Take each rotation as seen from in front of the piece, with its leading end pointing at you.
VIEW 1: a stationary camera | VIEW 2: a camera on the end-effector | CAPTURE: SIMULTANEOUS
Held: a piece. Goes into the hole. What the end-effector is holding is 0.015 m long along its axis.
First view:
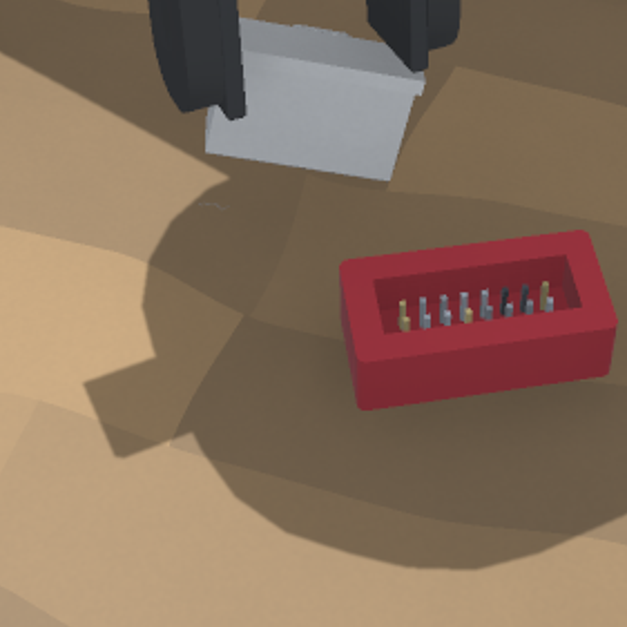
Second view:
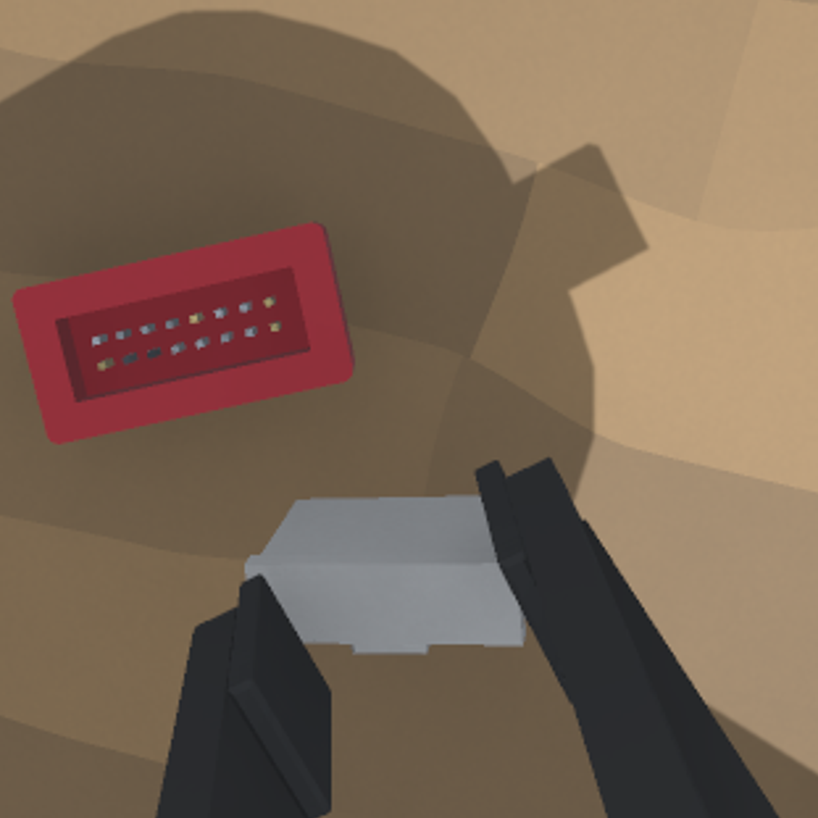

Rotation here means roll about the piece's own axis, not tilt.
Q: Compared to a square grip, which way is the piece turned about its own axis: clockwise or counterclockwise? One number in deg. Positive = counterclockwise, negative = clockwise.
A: 21
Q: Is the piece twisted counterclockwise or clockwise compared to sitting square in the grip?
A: counterclockwise
